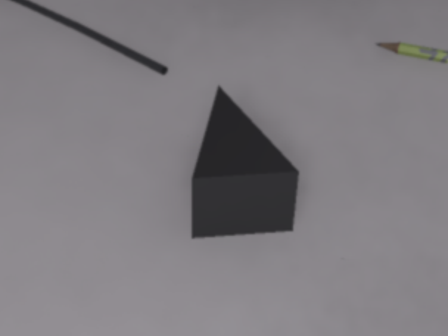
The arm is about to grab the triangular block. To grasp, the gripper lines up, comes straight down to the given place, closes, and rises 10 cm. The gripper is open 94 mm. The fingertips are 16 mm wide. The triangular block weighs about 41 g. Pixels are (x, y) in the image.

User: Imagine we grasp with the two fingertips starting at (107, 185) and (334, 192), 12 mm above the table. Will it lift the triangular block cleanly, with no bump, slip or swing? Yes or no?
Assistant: Yes
